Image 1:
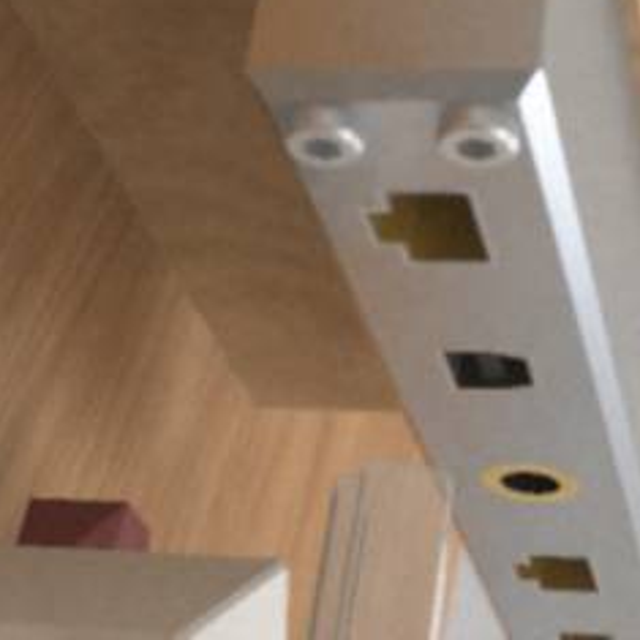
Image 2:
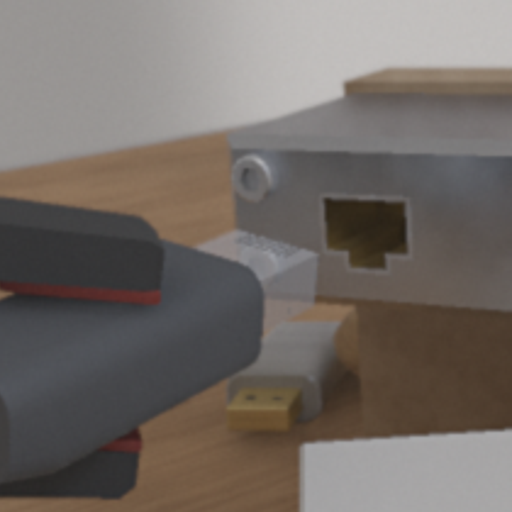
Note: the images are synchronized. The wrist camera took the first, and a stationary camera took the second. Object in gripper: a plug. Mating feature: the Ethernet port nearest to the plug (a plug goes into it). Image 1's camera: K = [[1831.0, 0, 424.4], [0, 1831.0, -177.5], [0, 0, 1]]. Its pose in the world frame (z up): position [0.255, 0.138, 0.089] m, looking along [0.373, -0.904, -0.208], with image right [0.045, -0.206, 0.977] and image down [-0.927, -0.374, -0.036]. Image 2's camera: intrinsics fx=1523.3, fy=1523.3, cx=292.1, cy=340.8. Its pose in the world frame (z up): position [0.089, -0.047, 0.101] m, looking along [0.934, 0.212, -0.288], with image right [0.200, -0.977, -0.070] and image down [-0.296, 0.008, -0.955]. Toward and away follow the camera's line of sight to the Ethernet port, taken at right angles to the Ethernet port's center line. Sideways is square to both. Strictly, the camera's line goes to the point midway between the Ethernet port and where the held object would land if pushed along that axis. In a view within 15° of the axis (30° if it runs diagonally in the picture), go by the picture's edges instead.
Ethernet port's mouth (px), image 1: x=438, y=228
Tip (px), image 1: x=408, y=494
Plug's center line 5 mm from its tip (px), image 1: x=399, y=559
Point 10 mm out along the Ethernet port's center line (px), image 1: x=425, y=339
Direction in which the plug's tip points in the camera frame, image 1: [0.14, -0.72, 0.68]
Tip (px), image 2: x=276, y=267
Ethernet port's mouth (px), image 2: x=365, y=226
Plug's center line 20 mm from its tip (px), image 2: x=173, y=314
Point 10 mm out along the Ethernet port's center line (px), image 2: x=328, y=243
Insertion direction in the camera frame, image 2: [0.50, -0.28, 0.82]
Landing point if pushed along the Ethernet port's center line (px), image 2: x=363, y=225
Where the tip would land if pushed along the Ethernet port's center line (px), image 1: x=439, y=226
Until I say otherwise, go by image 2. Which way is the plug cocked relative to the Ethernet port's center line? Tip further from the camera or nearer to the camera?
Nearer
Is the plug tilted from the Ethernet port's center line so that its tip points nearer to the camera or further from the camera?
Nearer
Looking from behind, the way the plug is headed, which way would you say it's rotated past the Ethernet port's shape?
Clockwise.
